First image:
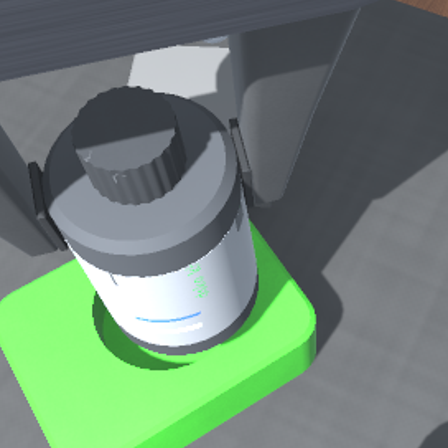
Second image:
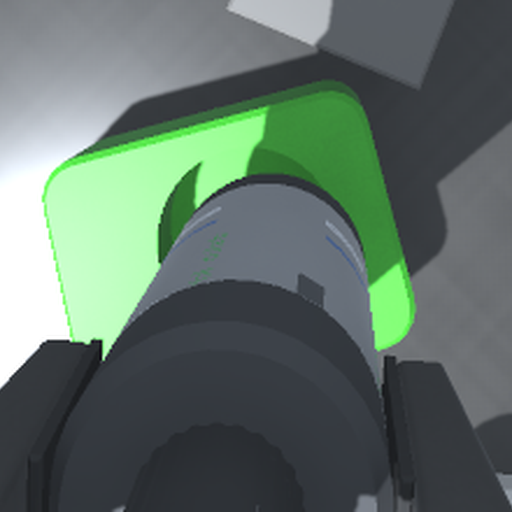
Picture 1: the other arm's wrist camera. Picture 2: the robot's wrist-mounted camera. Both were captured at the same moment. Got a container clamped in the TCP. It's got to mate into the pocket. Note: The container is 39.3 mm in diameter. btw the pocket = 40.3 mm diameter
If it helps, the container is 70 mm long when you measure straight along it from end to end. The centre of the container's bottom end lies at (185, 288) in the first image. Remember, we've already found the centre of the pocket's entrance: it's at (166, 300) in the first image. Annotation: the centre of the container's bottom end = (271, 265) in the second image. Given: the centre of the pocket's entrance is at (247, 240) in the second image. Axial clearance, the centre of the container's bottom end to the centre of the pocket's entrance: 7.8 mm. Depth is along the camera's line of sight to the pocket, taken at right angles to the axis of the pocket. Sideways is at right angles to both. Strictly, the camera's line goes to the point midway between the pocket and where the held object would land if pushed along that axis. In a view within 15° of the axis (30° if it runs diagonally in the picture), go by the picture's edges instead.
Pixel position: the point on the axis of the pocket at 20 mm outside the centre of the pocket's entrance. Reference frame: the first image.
(152, 265)
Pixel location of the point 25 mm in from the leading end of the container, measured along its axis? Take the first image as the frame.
(168, 242)
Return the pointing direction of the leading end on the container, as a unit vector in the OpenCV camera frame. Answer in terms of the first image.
[0.01, 0.47, 0.88]
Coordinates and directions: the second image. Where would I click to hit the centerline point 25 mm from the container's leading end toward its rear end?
(255, 336)
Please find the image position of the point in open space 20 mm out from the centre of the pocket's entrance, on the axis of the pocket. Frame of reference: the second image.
(234, 282)
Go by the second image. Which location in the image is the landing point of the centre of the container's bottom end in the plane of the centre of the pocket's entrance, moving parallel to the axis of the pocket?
(274, 250)
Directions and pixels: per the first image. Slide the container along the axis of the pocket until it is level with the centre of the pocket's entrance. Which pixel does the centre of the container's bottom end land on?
(189, 301)
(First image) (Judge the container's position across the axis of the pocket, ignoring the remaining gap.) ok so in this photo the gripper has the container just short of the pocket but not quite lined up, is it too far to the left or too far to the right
too far to the right
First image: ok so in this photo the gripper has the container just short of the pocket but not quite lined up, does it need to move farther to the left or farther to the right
farther to the left
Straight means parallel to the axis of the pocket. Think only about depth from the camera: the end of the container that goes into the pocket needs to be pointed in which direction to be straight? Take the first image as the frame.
Toward the camera
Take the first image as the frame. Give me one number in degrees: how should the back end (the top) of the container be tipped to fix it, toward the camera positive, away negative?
-2°
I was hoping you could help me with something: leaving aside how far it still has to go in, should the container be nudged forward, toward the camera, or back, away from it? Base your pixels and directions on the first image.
back
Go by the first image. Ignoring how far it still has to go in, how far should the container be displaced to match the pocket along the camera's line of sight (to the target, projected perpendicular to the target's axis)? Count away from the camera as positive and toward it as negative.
+2.5 mm
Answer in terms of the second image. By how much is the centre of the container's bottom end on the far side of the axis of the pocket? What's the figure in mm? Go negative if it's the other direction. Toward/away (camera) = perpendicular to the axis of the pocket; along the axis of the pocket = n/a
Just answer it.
0.6
